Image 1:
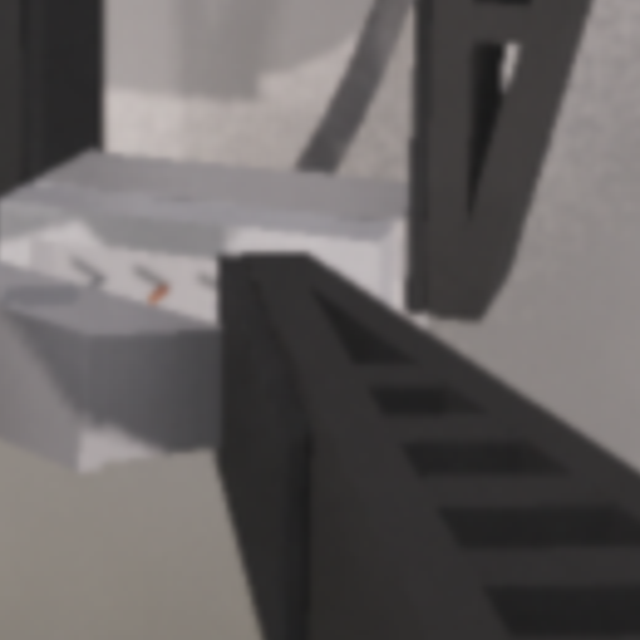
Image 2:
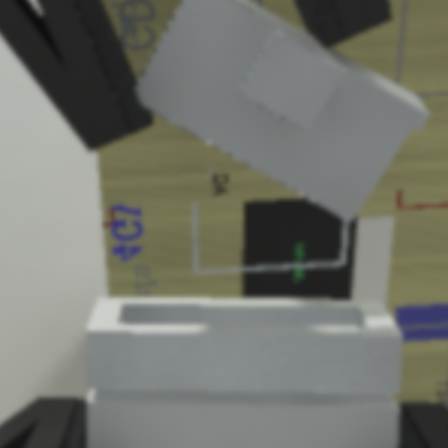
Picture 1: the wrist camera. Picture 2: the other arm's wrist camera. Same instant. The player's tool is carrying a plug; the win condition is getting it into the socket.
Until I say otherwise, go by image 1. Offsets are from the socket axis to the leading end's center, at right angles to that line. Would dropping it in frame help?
Yes
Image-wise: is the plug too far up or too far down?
Too far up
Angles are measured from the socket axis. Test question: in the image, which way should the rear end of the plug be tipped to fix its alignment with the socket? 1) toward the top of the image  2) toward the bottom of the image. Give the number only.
2
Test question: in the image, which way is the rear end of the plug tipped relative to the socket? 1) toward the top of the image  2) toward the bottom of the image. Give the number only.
1
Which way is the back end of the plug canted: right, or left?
It's canted left.
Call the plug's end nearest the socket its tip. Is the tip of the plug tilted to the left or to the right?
The tip is tilted to the right.
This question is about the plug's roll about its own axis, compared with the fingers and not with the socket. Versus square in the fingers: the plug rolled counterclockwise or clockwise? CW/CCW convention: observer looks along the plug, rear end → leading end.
Clockwise
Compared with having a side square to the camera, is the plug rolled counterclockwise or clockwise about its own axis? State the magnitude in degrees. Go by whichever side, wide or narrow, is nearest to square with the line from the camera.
Clockwise, 14°
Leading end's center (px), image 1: x=105, y=347
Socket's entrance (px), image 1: x=178, y=309
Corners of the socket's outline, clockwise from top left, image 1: x=29, y=238, x=341, y=275, x=337, y=384, x=28, y=340
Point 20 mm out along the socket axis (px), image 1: x=94, y=381
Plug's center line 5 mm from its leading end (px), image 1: x=54, y=350
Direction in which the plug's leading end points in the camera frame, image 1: [0.79, 0.07, 0.61]
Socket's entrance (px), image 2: x=241, y=314
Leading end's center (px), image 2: x=241, y=152
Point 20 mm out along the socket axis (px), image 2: x=244, y=139
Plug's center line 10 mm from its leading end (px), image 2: x=288, y=73
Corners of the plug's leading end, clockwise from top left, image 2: x=135, y=83, x=344, y=199, x=351, y=223, x=128, y=100
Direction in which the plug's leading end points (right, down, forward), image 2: [-0.48, 0.82, 0.31]
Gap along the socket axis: 18.8 mm
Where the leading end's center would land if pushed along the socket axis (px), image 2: x=238, y=320
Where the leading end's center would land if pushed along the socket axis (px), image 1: x=184, y=282
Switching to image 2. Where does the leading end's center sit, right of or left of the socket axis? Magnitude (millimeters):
Left, 0.3 mm
